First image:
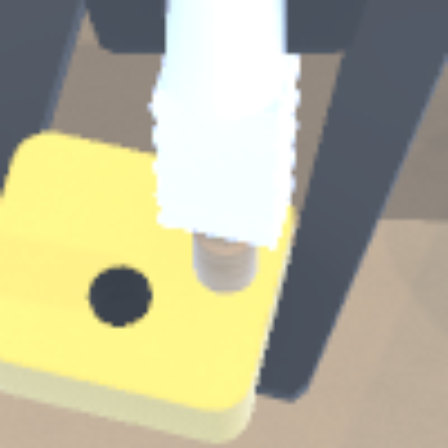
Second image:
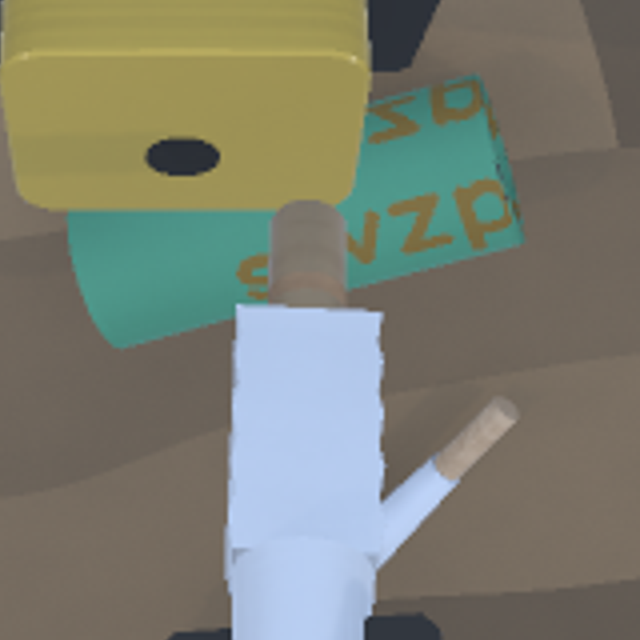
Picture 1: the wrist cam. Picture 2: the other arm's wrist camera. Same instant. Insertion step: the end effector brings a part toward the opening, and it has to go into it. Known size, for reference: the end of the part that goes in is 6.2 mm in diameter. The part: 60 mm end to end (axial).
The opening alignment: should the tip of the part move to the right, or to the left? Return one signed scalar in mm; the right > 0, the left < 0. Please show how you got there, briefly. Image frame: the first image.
Tip at [225, 267], opening at [120, 295]
Gap along the axis ≈ 8.2 mm
Pushed straight in, it lands at [226, 290]
Its miss has a component of 106.0 px to the right
Scale that way ≈ 10.04 px/mm
Offset = 106.0 / 10.04 = 10.6 mm
Answer: -10.6
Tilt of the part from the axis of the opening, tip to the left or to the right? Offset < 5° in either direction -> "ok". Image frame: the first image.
ok
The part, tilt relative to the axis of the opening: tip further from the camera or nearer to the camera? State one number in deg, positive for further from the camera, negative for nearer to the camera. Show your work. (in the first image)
Tip at [225, 267]
30 mm back along its center line: [225, 90]
If it were straight, that would be at [223, 162]
The difference has a component of 75.0 px further from the camera
At about 11.29 px/mm, that's 75.0 / 11.29 = 6.6 mm
Its back end leans asin(6.6 / 30) = 13° that way, so its tip points nearer to the camera
Answer: -13
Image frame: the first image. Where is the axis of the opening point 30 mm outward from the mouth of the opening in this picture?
[100, 201]
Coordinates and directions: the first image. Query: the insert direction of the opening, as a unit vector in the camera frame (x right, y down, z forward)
[-0.01, 0.09, 1.00]
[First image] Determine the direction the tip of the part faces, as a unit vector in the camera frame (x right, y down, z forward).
[-0.01, 0.31, 0.95]
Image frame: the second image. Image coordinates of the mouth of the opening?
[182, 157]
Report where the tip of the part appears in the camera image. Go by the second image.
[308, 223]
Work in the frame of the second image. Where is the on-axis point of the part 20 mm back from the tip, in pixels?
[305, 423]
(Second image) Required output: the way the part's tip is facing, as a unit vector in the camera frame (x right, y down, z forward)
[0.05, -0.86, 0.51]
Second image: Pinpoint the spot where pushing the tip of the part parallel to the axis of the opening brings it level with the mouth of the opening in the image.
[305, 138]
